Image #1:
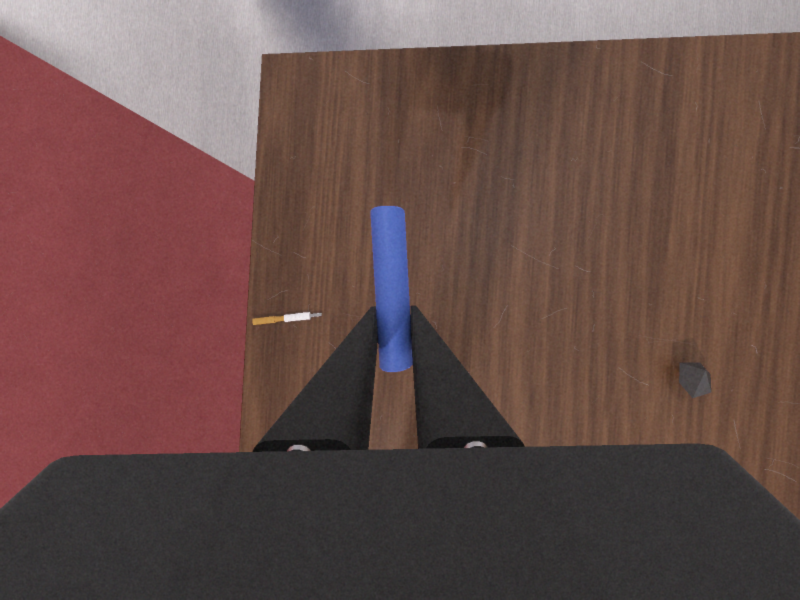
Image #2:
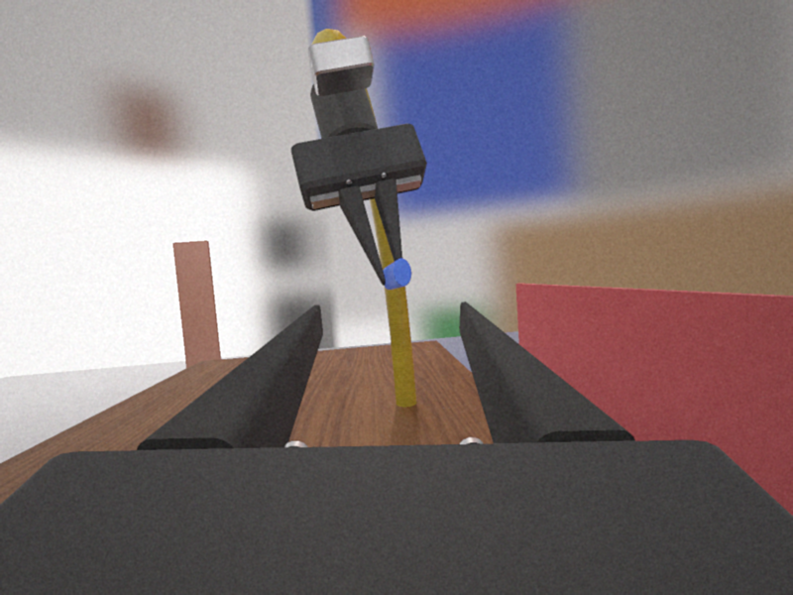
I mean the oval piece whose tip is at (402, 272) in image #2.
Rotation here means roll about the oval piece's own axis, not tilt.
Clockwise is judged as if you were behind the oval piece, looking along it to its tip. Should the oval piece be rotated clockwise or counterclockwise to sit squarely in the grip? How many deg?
clockwise, 9°

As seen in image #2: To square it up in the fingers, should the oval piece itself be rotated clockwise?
no

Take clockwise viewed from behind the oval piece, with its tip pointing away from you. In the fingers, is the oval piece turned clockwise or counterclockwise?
counterclockwise
